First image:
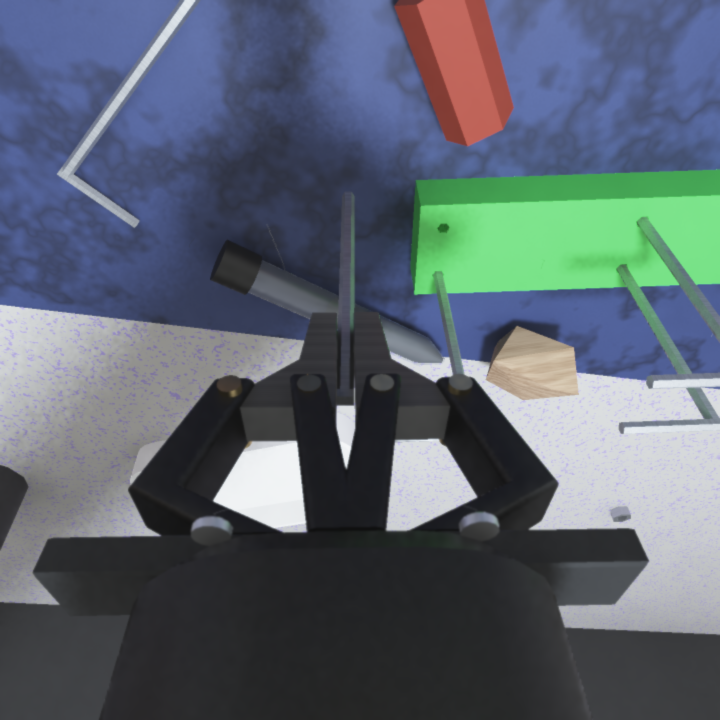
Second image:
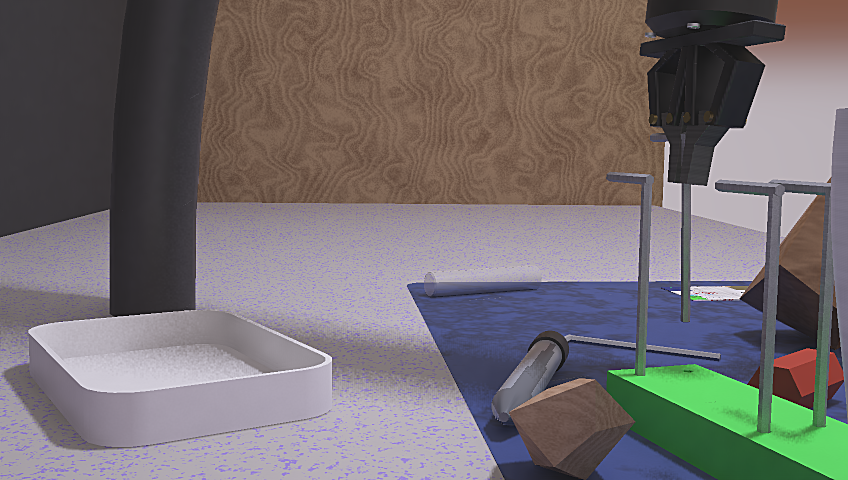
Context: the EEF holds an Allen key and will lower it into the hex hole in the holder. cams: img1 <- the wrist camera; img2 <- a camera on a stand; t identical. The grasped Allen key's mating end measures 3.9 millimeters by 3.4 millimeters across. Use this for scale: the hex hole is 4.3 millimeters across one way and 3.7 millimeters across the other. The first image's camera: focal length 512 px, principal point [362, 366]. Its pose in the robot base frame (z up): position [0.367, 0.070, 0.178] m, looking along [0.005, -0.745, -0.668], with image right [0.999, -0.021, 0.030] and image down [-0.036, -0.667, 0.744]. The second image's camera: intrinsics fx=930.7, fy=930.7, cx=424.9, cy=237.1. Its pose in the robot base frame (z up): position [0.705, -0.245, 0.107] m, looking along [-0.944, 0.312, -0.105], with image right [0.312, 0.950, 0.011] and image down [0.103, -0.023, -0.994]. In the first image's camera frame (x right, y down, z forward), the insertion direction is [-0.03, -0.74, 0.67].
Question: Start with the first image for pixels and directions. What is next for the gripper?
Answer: Twist the Allen key 2° anticlockwise, as seen from its rear end. Move the Allen key 2.99 cm to the right and 2.62 cm away from the viewer. Then guide it straight in.
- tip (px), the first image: [348, 195]
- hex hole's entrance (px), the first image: [443, 228]
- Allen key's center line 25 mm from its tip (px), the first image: [347, 243]
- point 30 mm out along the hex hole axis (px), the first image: [456, 281]
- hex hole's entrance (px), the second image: [687, 370]
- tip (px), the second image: [685, 321]
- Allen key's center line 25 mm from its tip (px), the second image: [685, 264]
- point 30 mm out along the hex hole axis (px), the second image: [690, 295]
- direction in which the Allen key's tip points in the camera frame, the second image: [0.02, 1.00, 0.09]
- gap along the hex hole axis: 1.20 cm
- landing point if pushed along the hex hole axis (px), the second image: [684, 349]
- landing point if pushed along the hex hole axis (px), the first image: [347, 176]
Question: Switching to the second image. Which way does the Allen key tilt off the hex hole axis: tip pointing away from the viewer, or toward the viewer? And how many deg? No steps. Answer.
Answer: 0°
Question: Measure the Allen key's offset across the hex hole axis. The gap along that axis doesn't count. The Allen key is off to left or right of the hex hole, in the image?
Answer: Left
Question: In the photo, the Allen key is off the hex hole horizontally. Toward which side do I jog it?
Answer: The right side
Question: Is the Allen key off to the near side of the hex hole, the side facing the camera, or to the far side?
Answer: far
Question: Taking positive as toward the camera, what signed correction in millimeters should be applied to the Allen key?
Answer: +39.7 mm
